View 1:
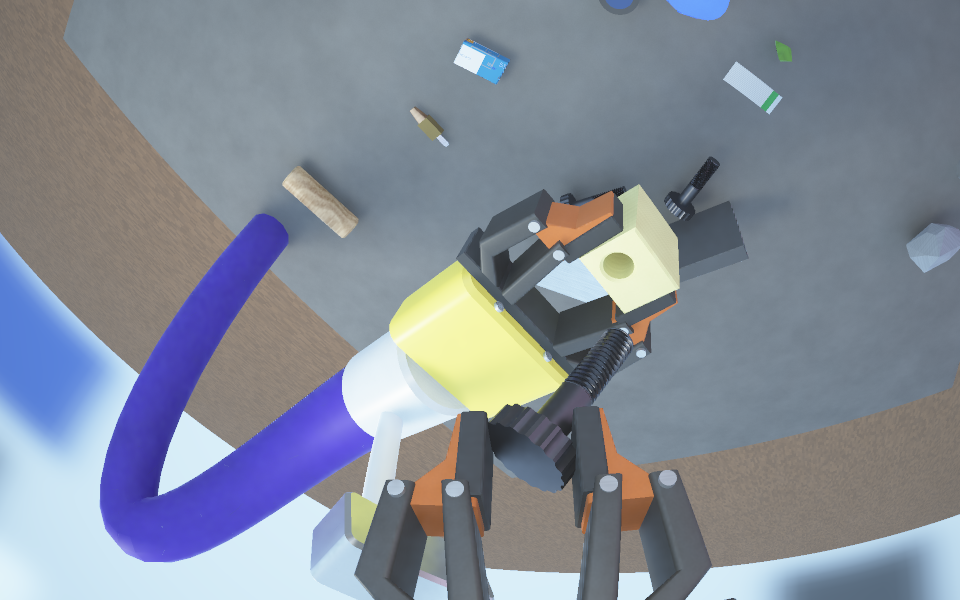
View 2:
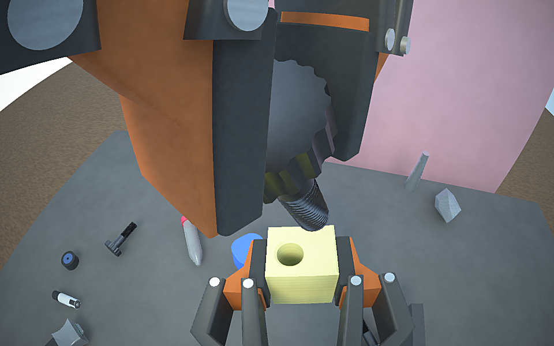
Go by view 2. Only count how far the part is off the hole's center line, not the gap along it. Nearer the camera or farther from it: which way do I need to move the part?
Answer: Farther from it.

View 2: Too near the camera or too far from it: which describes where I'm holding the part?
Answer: Too near the camera.

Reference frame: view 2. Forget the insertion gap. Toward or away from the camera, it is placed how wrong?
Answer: Too much toward the camera

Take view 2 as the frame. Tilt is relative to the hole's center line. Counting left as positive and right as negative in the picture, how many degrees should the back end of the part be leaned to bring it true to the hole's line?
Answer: -13°

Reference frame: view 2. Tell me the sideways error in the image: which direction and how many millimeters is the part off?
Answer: Right, 9.8 mm

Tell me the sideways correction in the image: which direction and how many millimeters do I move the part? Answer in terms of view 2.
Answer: Left, 9.8 mm

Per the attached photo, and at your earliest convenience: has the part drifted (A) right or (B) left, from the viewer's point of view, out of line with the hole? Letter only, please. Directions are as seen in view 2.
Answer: A

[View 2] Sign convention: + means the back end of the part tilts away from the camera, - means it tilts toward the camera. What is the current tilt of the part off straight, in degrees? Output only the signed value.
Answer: -18

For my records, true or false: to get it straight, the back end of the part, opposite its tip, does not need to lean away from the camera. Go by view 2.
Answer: False
